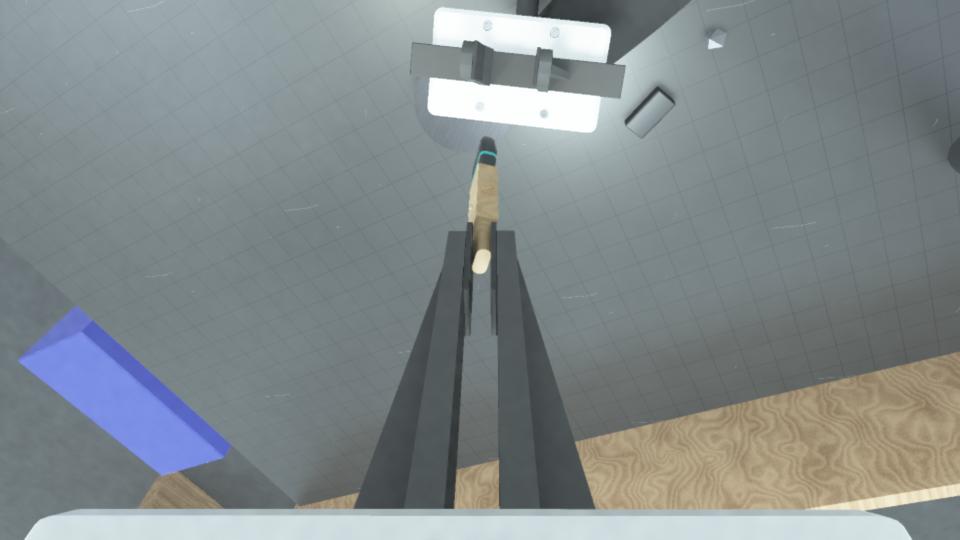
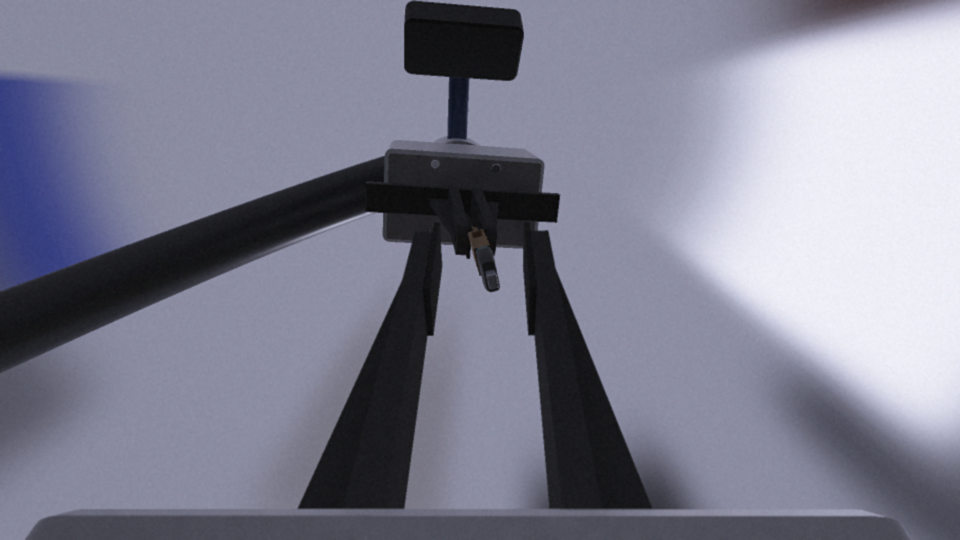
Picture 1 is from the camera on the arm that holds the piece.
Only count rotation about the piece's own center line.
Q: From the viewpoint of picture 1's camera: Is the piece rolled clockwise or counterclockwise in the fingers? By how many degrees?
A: clockwise, 16 degrees
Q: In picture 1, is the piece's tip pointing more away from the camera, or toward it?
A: away
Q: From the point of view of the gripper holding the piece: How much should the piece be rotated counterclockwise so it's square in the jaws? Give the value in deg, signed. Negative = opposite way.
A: 16
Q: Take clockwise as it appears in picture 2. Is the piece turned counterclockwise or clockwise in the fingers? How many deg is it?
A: counterclockwise, 16 degrees
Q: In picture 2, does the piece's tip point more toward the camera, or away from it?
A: toward
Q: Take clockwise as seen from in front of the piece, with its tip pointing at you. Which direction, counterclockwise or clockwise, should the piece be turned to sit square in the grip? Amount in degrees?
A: clockwise, 16 degrees
